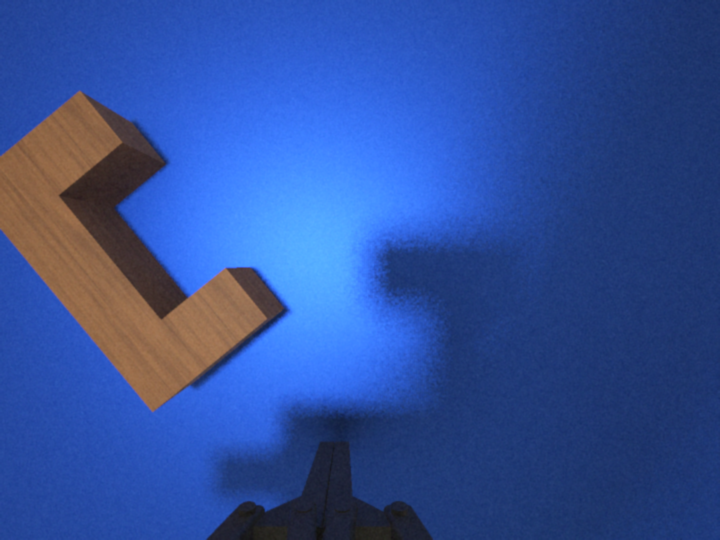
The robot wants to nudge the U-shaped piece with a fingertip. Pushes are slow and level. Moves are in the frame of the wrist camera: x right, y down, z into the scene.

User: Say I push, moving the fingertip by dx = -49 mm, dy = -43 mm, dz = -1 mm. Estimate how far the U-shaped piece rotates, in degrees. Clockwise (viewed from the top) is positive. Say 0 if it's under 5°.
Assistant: 0
